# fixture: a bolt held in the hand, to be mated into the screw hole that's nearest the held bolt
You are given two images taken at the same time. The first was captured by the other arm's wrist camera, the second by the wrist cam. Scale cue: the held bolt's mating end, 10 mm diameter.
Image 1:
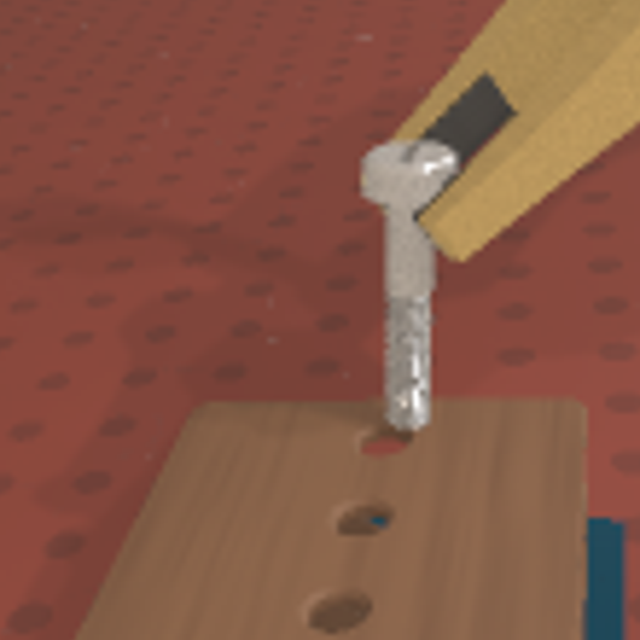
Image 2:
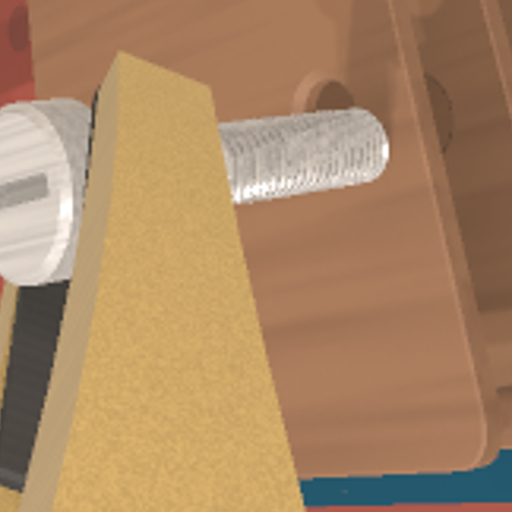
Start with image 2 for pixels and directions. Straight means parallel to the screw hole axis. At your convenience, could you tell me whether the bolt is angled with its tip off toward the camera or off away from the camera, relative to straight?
Away
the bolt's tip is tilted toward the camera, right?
no
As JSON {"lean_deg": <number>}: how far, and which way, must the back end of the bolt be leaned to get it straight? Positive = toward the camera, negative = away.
{"lean_deg": -5}
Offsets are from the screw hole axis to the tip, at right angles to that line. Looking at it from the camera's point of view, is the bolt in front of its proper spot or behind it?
front
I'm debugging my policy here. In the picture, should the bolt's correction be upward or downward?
Upward
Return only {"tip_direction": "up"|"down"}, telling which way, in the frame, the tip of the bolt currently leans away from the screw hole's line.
{"tip_direction": "up"}
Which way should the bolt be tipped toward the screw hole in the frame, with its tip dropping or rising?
dropping
